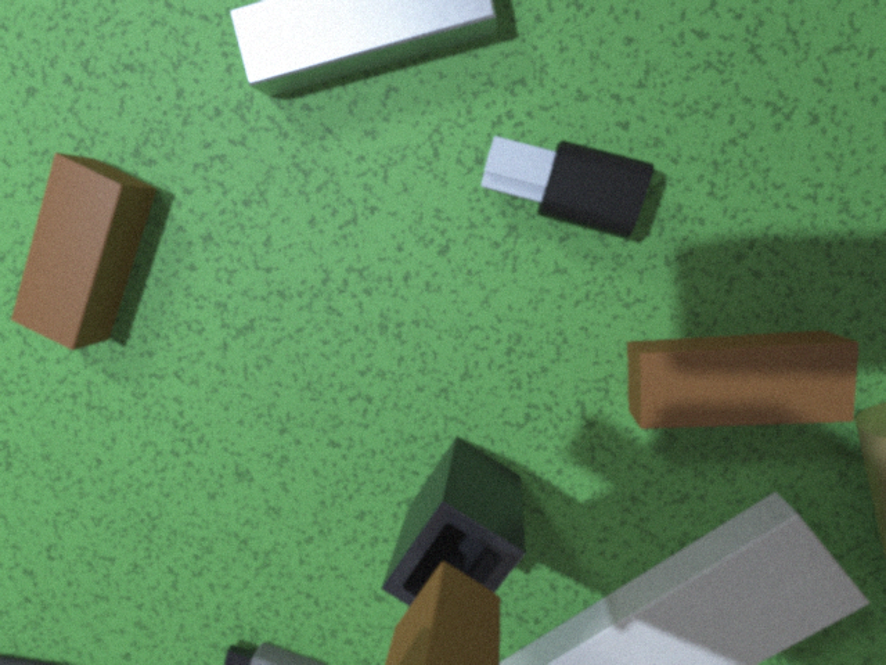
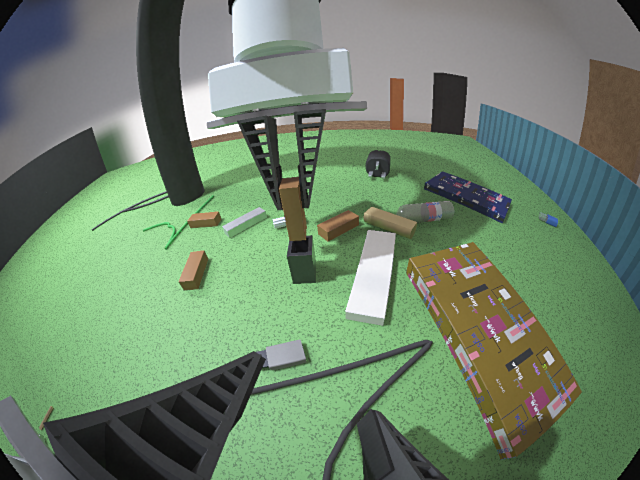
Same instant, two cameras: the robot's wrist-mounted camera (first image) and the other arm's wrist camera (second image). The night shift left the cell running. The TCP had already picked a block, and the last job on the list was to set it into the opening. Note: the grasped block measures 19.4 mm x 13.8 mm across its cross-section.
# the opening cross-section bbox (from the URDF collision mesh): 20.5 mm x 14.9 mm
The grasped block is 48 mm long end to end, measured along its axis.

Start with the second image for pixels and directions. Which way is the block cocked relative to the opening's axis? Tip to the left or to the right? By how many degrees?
0°
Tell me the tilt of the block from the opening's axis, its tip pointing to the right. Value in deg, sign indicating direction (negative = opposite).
0
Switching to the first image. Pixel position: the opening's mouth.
(451, 572)
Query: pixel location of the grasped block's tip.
(446, 613)
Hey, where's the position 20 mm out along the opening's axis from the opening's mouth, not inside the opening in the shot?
(440, 642)
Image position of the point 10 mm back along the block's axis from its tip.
(440, 653)
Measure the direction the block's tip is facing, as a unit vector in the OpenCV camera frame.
[0.12, -0.20, 0.97]
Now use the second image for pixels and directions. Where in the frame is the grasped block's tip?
(298, 233)
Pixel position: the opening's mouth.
(300, 244)
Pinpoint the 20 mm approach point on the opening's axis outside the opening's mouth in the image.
(296, 226)
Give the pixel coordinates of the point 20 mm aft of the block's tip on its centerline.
(295, 213)
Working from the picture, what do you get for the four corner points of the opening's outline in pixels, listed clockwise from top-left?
(292, 238), (308, 237), (307, 252), (290, 253)
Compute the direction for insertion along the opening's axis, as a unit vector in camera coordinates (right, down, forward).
[0.08, 0.78, 0.62]
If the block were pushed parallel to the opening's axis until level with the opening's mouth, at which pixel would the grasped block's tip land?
(300, 244)
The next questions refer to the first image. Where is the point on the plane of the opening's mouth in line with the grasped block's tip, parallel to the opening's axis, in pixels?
(452, 572)
